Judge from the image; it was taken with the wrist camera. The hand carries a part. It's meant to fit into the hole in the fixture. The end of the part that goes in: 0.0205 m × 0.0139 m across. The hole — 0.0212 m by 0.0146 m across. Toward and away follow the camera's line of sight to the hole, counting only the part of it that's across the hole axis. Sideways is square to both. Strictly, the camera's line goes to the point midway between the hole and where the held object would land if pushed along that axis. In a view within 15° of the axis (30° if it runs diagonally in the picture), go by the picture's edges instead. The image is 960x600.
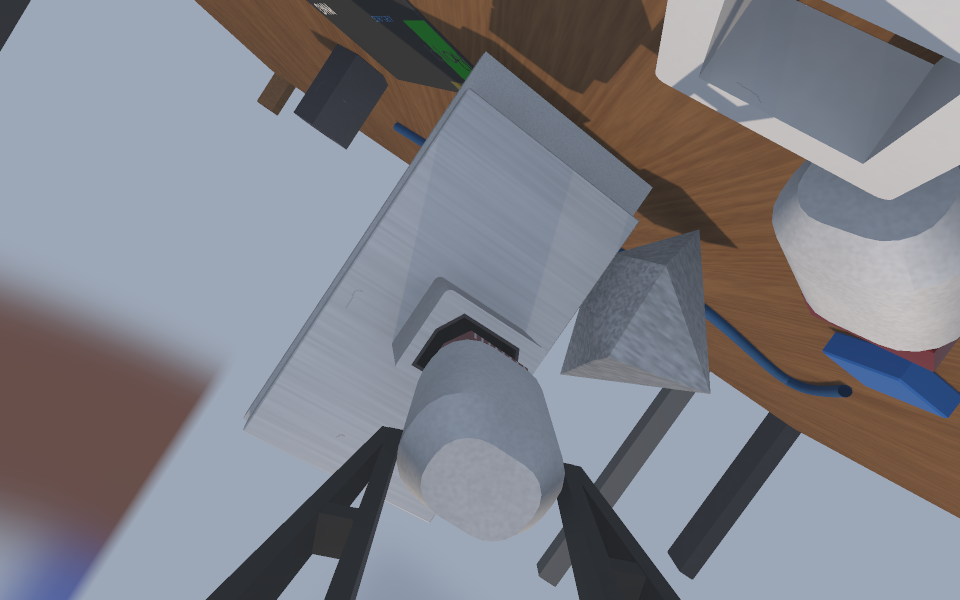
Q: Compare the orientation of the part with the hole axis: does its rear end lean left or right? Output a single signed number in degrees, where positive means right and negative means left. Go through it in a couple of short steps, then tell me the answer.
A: Tip at (480, 375)
30 mm back along its center line: (480, 441)
If it were straight, that would be at (518, 439)
The difference has a component of 33.6 px left
At about 6.38 px/mm, that's 33.6 / 6.38 = 5.3 mm
Its rear end leans asin(5.3 / 30) = 10° that way, so its tip points right
Answer: -10

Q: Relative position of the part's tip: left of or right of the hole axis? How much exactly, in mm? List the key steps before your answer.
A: Tip at (480, 375), hole at (472, 360)
Gap along the axis ≈ 10.4 mm
Pushed straight in, it lands at (471, 359)
Its miss has a component of 0.8 px left
Scale that way ≈ 4.39 px/mm
Offset = 0.8 / 4.39 = 0.2 mm
Answer: Left, 0.2 mm

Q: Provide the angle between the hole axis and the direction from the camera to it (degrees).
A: 21°
